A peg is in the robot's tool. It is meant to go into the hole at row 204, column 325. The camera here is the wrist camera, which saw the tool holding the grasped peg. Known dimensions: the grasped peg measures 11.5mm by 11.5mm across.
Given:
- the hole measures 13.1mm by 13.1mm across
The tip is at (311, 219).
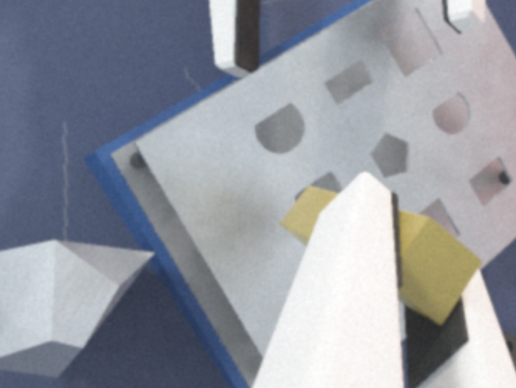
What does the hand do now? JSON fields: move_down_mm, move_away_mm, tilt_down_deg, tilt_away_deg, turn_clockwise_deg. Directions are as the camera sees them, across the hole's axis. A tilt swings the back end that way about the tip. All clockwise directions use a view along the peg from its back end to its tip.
{"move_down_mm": -3.4, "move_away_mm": 12.9, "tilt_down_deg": -6, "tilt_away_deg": 9, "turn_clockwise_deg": 20}
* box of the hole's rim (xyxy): [294, 170, 355, 239]
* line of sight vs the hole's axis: 23°
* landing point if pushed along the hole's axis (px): (280, 220)
